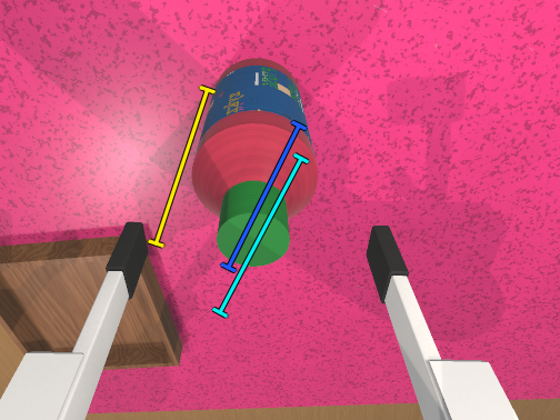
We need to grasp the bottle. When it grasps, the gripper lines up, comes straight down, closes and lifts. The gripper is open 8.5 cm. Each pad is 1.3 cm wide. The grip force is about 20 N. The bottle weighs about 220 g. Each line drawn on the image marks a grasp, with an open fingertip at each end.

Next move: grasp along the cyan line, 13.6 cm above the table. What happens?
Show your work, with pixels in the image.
Open fingertips: (219, 312) and (301, 158)
Way in: clear.
Between the pads: nothing. They close 0.2 cm short of it.
Answer: The fingers miss it, and close on air.
